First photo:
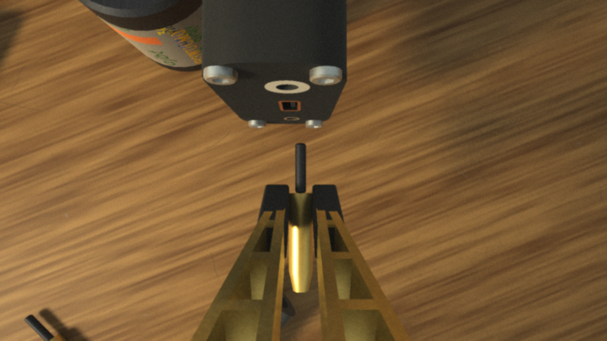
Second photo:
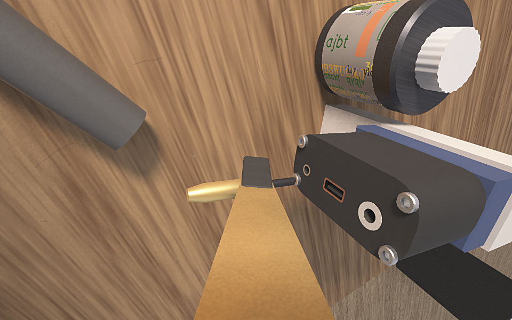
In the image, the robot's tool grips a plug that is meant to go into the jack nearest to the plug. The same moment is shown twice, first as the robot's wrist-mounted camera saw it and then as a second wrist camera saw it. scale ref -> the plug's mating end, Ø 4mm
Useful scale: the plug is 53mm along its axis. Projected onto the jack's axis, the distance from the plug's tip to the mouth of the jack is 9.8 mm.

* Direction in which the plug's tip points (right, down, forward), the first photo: [0.00, -1.00, 0.03]
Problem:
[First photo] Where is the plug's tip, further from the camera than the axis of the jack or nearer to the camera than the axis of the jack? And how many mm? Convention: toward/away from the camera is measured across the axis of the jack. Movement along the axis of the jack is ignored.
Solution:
Nearer, 3.8 mm
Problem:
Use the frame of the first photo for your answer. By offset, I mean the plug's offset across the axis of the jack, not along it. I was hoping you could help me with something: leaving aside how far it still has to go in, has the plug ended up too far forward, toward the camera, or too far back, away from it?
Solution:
forward
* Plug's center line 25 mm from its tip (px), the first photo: x=300, y=212
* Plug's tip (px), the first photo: x=300, y=143
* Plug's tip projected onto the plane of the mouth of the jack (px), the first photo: x=300, y=116
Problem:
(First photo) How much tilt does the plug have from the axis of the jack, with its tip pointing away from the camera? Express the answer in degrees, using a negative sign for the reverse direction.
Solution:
0
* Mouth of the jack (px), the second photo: x=306, y=170
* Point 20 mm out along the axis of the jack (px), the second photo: x=273, y=173
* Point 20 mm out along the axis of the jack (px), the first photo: x=291, y=171
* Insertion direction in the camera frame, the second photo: [0.90, -0.08, 0.42]
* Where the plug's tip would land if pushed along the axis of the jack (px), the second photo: x=309, y=178
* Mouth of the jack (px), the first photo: x=291, y=118
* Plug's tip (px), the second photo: x=293, y=180
